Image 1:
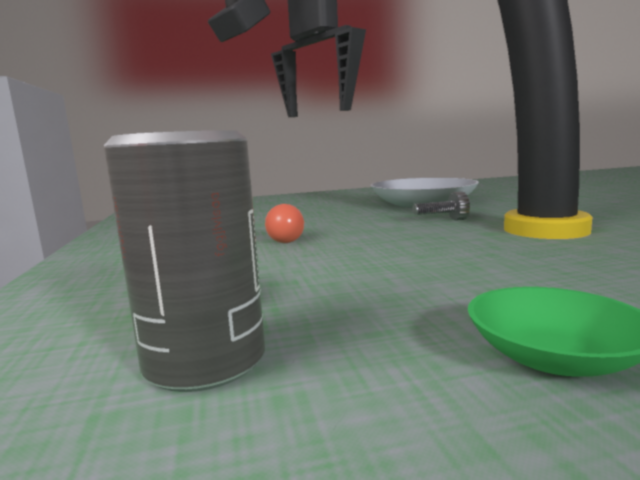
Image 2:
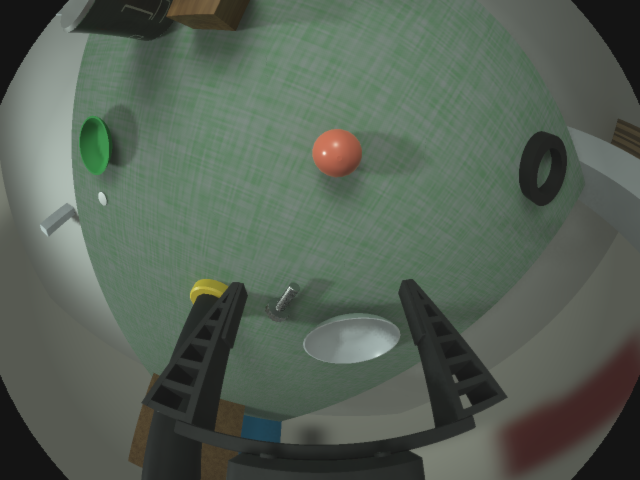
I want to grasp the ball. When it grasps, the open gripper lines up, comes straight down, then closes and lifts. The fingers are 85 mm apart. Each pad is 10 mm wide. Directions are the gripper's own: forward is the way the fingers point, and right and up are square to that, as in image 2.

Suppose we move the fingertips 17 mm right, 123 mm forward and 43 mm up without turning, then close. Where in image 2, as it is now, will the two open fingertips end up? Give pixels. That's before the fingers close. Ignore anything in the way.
(293, 156) and (382, 156)

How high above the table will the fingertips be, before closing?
21 mm

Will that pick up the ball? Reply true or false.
true

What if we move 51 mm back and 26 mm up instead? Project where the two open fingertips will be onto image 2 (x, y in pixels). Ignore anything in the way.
(192, 345) and (455, 340)

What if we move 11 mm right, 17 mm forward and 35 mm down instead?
(278, 306) and (396, 302)

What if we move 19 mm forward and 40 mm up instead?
(239, 207) and (403, 204)

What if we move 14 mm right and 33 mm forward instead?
(279, 252) and (405, 249)

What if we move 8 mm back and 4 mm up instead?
(240, 295) and (405, 292)

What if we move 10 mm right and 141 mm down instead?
(293, 378) and (374, 375)

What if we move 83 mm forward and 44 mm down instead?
(278, 257) and (366, 256)

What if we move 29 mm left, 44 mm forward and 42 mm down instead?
(238, 283) and (339, 284)
